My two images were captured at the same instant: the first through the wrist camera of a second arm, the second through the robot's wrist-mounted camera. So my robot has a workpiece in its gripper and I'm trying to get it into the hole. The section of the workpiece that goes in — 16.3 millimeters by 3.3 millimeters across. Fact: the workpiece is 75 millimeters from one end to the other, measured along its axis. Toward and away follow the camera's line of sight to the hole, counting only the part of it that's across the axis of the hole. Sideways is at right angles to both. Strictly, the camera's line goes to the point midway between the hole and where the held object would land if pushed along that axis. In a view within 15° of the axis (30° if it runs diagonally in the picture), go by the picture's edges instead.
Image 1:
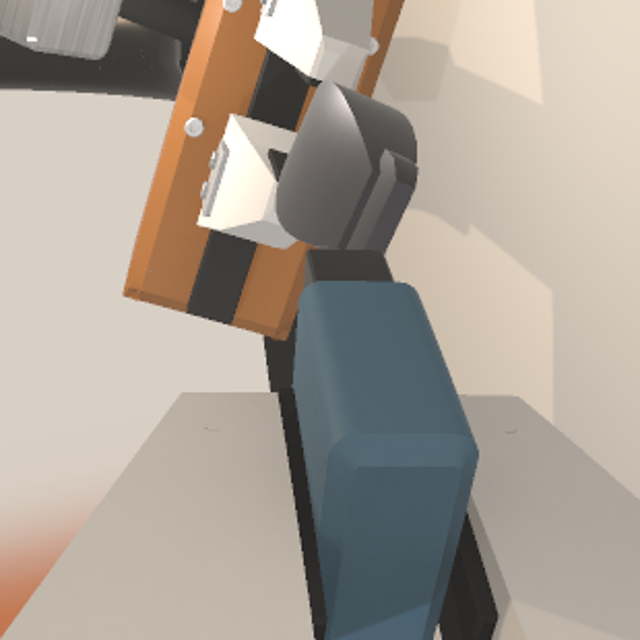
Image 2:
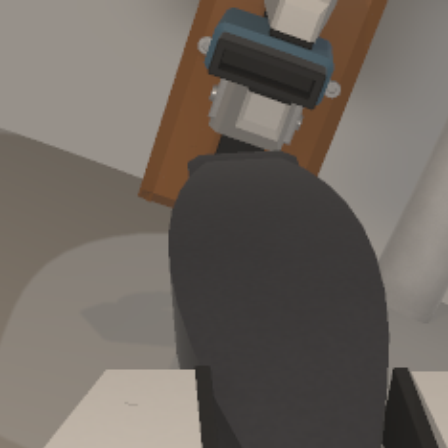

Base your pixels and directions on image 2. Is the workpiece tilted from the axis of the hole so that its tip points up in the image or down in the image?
Up
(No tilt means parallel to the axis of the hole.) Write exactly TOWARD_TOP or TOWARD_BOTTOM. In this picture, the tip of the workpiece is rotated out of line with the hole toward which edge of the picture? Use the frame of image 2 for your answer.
TOWARD_TOP
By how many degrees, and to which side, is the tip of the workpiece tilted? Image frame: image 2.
9.4° to the left
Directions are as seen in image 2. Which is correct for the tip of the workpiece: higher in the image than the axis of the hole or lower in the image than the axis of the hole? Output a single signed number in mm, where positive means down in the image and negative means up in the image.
8.5
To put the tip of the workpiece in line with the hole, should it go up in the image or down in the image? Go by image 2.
Up
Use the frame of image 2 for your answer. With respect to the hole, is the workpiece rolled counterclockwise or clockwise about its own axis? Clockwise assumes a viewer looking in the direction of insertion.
Counterclockwise
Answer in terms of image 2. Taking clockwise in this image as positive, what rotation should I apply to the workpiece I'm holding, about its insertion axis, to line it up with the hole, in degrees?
+20.7°
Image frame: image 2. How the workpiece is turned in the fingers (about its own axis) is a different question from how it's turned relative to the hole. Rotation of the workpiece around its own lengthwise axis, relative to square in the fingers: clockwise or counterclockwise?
Counterclockwise
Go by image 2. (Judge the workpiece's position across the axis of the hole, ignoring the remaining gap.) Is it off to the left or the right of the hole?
left
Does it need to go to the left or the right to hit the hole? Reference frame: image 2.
right
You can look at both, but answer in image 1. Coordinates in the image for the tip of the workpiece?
[383, 231]
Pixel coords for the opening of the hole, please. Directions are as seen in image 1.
[336, 343]
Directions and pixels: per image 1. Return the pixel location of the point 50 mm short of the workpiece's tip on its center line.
[331, 153]
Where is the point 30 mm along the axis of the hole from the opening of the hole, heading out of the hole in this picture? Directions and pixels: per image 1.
[304, 212]
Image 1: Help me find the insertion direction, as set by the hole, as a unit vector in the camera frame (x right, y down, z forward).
[-0.01, 0.65, -0.76]
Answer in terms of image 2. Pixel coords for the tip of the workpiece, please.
[240, 160]
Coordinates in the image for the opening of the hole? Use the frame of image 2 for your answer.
[266, 74]
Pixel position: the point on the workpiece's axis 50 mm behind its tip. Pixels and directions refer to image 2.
[280, 330]
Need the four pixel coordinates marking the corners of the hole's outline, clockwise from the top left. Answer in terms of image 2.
[224, 48], [316, 80], [308, 100], [217, 68]
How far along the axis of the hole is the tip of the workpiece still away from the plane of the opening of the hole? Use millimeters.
25.2 mm
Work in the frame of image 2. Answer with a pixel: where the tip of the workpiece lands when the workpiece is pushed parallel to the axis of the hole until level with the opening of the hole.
[250, 119]
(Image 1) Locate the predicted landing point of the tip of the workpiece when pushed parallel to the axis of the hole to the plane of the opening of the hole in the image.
[427, 345]
